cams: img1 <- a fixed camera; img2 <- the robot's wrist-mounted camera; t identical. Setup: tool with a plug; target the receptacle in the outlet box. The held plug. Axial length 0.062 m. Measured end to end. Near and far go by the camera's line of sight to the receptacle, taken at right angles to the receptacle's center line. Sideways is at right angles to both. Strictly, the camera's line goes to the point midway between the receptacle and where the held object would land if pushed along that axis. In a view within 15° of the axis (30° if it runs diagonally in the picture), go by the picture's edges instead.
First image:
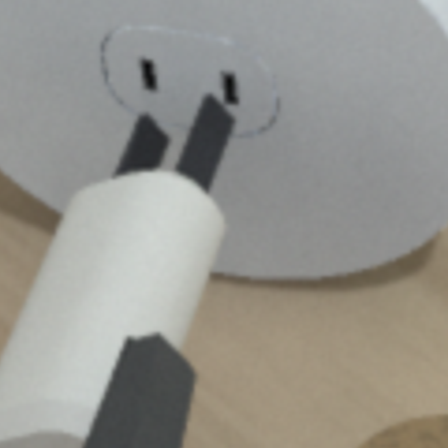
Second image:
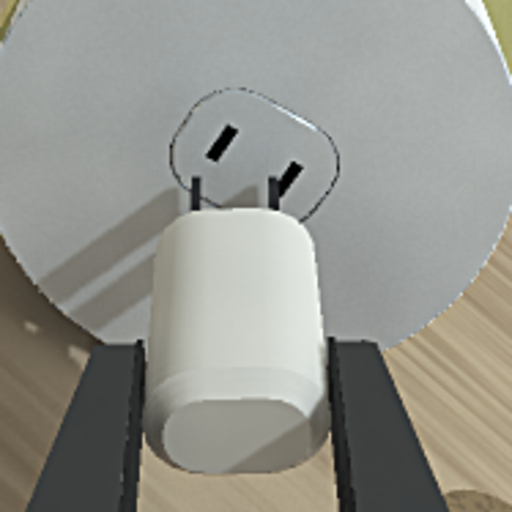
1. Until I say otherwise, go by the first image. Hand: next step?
Turn the plug 32 degrees clockwise, as seen from its tail end. Move the plug 1.9 mm to the left and 5.7 mm nearer to the camera. Then slide it straight in.
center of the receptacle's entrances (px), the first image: [189, 81]
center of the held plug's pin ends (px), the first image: [188, 115]
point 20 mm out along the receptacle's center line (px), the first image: [144, 182]
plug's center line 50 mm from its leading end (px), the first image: [77, 388]
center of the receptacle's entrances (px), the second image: [254, 161]
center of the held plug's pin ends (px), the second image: [234, 192]
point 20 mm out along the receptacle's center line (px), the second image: [253, 223]
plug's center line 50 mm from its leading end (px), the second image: [236, 378]
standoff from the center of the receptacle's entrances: 1.5 mm
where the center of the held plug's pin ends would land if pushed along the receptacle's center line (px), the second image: [235, 187]
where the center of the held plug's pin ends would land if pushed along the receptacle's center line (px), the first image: [191, 108]
